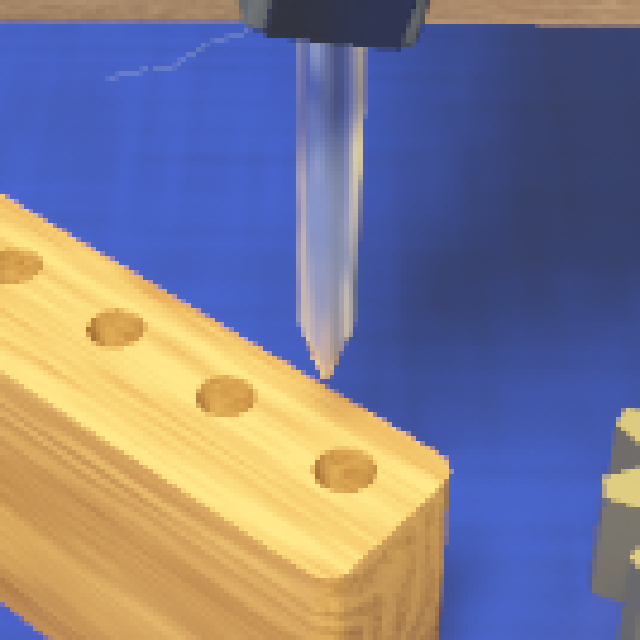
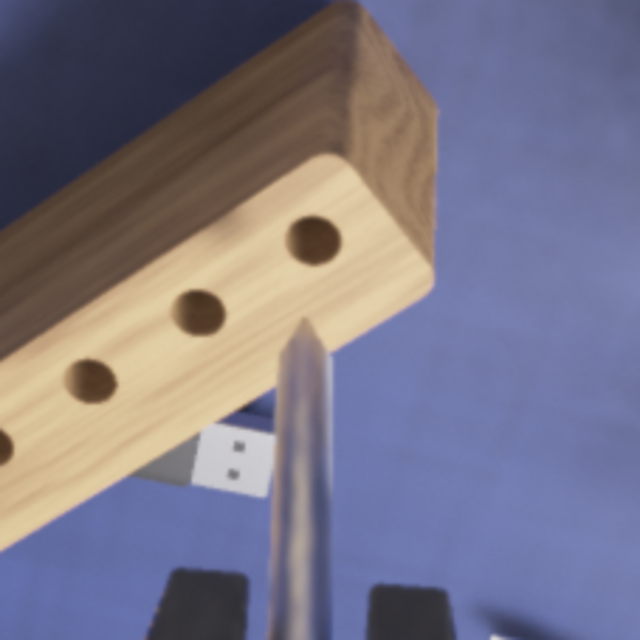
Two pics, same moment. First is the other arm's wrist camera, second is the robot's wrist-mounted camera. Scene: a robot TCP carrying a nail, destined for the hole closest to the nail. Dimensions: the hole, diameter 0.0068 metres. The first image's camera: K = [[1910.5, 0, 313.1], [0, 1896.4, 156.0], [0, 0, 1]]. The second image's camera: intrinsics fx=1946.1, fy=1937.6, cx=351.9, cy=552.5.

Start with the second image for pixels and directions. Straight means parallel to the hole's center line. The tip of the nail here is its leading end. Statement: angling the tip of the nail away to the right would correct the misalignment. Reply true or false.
true
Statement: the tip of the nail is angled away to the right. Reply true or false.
false
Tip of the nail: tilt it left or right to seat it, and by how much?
Right by 3.2°
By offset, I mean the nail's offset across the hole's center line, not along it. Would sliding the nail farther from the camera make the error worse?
Yes
